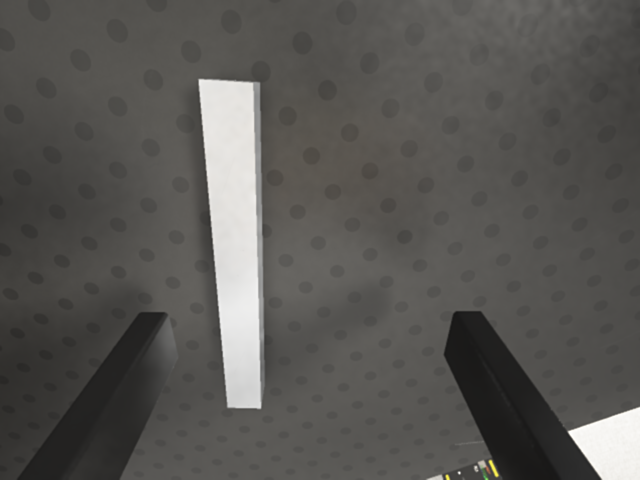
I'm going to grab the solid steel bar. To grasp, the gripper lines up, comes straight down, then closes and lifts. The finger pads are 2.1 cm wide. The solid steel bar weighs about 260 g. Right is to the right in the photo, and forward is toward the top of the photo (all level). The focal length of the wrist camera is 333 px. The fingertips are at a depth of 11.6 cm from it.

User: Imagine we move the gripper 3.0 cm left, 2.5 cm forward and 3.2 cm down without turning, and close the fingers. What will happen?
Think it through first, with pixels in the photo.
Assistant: Open fingertips: (116, 231) and (354, 232)
Their height above the table: 0.3 cm
Way in: clear.
The fingers overlap it by 1.1 cm from their tips.
Width at the pads: 1.5 cm
Once gripped, the pads press on it head-on.
Weight: about 260 g
Center of mass: (240, 274), 1.7 cm horizontally from the middle of where it's gripped
The pads can hold that.
Answer: It's held firmly, and lifts cleanly.
